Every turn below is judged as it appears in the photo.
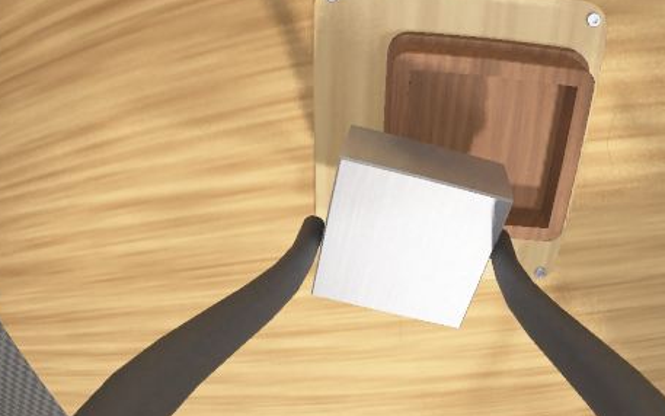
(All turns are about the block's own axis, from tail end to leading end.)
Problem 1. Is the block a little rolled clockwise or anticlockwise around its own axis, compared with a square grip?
clockwise
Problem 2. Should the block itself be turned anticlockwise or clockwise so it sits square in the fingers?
anticlockwise
